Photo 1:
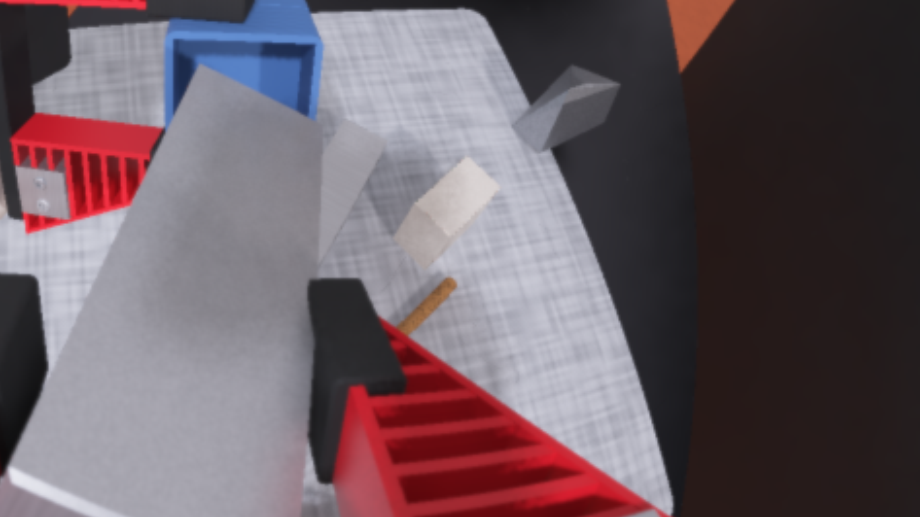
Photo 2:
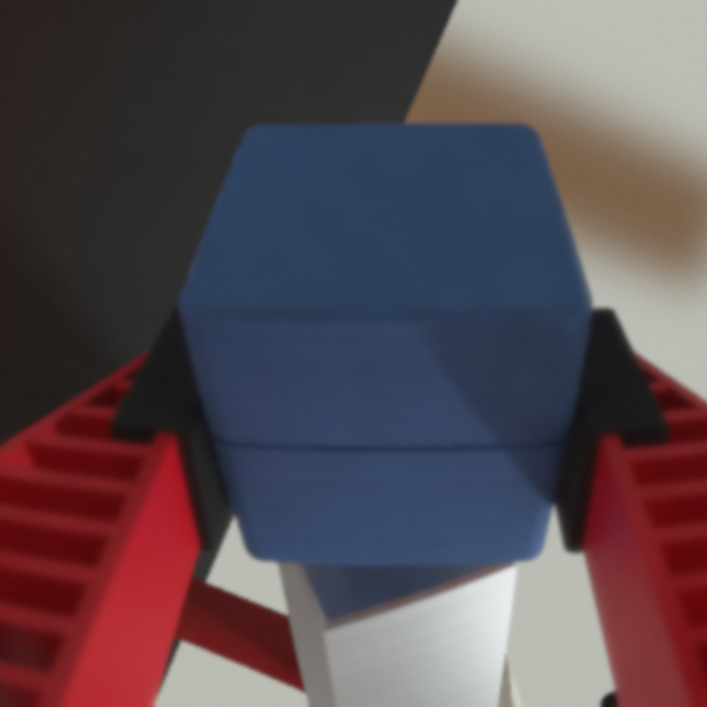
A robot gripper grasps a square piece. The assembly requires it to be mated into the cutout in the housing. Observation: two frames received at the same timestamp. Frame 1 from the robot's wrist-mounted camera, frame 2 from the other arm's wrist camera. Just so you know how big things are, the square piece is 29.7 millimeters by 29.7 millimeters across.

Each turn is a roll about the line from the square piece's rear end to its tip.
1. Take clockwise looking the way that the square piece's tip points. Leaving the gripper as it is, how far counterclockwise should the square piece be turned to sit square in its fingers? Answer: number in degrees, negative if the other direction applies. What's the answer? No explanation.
23.2

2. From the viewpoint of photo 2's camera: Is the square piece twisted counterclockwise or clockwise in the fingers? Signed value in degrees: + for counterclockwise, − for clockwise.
23.2
